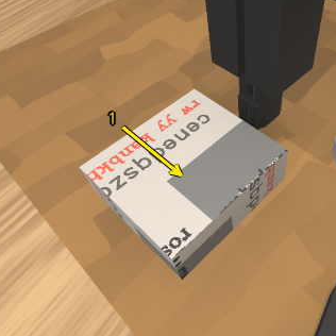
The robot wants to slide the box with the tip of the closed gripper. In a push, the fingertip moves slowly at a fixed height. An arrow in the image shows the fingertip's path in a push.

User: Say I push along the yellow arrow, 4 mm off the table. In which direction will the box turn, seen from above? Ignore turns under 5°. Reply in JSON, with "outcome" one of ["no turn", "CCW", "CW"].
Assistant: {"outcome": "no turn"}
